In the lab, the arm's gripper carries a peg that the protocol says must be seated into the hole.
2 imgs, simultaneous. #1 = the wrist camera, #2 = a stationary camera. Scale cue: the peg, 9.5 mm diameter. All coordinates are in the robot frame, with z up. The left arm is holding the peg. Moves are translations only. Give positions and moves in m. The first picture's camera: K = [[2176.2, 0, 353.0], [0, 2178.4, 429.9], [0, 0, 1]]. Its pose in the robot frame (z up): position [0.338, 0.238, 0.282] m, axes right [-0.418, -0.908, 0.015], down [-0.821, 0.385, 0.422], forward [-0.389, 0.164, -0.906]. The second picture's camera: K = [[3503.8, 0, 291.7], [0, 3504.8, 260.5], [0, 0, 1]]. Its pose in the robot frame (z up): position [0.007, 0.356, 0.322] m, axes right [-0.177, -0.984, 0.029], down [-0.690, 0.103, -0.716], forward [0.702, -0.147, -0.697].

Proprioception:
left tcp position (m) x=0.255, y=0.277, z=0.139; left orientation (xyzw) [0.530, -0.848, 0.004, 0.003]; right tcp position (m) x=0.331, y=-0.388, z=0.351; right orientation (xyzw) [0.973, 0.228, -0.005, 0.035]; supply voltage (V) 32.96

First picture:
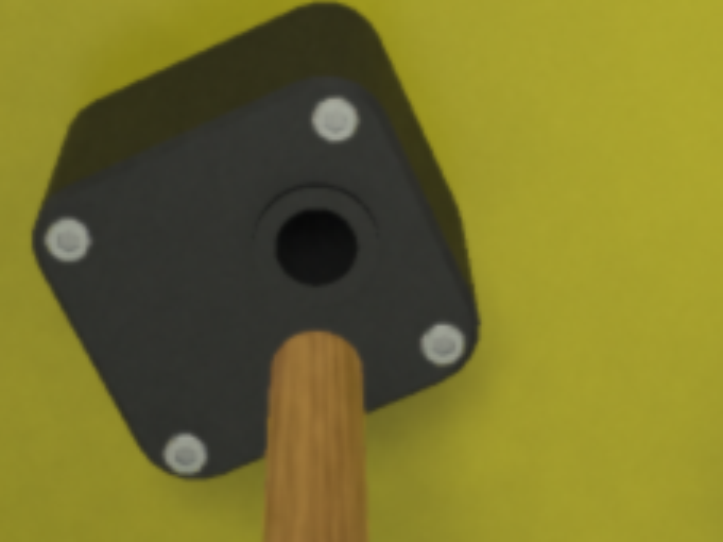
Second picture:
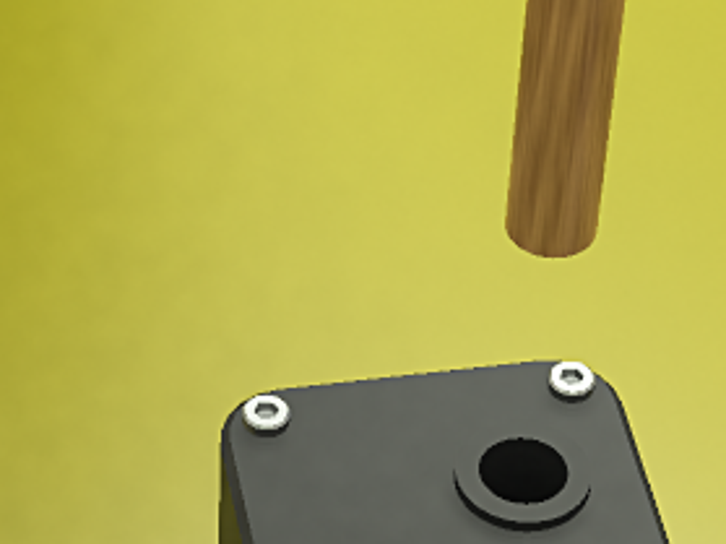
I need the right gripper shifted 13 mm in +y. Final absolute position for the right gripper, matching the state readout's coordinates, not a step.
x=0.331, y=-0.375, z=0.351
